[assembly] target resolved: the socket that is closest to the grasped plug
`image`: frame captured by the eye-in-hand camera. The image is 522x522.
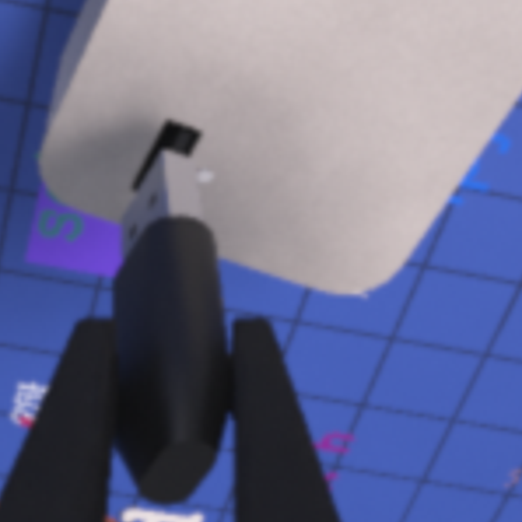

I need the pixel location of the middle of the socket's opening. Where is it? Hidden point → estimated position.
(166, 161)
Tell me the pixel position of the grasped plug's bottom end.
(157, 189)
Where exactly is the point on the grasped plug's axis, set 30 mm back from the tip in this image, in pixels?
(172, 394)
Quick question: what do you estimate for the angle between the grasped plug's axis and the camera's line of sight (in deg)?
41 degrees
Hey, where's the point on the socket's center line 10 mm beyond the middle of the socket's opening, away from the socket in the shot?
(162, 212)
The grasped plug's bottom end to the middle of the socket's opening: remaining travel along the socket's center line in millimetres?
9 mm
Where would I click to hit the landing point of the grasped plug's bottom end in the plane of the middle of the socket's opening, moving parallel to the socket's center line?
(161, 142)
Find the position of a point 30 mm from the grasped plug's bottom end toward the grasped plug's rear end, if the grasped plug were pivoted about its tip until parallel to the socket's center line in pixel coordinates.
(144, 391)
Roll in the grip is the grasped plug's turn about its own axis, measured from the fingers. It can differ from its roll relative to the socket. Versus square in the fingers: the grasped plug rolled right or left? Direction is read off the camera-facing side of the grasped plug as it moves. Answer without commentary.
right
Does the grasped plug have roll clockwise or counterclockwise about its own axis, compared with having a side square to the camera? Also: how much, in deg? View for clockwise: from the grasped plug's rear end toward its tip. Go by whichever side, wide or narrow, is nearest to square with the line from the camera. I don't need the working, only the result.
clockwise, 29 degrees
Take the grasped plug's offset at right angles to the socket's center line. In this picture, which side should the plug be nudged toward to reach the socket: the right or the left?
It should be nudged toward the right.
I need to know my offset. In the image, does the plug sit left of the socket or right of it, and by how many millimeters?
Left of it, 1 mm
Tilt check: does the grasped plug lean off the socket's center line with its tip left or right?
left
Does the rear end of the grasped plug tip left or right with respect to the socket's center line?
right
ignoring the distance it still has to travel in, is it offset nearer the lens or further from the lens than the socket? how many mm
nearer the lens, 3 mm
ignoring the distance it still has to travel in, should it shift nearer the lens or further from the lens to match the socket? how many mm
further from the lens, 3 mm
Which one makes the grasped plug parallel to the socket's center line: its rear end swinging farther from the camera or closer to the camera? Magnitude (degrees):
closer, 1 degree
